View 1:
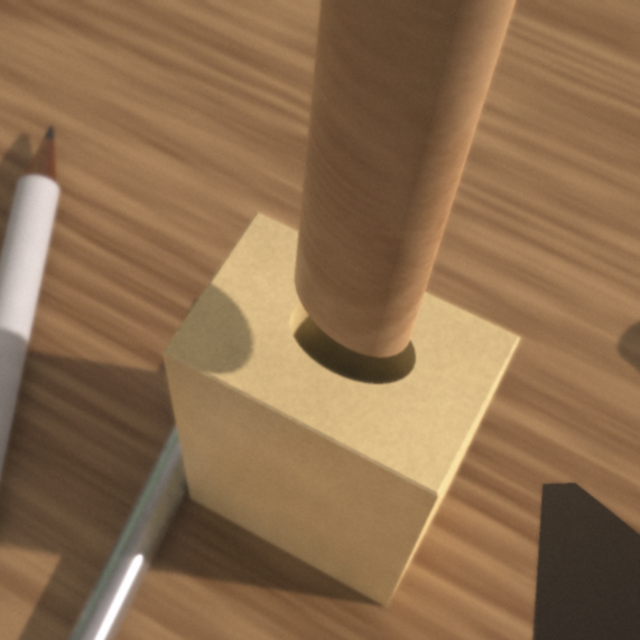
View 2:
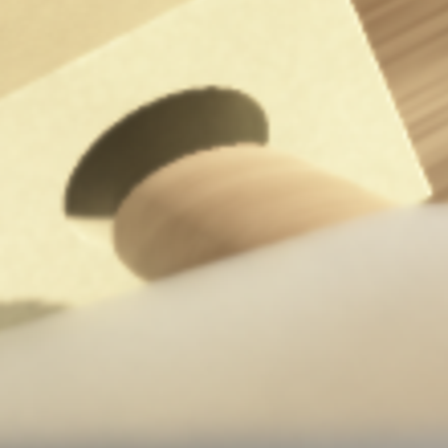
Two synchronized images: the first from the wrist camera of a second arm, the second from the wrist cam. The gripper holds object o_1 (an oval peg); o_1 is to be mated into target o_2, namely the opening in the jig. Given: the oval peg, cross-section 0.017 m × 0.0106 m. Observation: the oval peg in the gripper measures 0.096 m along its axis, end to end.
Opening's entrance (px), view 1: (352, 338)
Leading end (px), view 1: (352, 302)
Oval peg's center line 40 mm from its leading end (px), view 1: (395, 80)
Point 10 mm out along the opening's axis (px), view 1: (358, 302)
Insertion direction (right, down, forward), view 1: [0.02, 0.44, 0.90]
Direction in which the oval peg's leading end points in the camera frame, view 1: [0.00, 0.46, 0.89]
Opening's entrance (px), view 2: (168, 167)
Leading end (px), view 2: (223, 217)
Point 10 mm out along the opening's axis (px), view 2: (214, 196)
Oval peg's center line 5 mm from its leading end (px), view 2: (248, 231)
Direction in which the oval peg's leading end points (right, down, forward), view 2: [-0.53, -0.11, 0.84]
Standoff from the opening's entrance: 12 mm
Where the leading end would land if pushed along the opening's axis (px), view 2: (170, 182)
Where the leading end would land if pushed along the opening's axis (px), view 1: (345, 344)
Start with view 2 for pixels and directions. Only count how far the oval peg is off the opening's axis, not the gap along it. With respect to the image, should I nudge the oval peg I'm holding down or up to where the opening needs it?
up
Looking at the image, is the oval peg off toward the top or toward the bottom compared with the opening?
It's off toward the bottom of the image.
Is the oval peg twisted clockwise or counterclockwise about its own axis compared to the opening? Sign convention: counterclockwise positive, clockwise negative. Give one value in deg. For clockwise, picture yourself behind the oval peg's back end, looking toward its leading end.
-19
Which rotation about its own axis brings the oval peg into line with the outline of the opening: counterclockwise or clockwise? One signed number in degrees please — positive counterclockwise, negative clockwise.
19
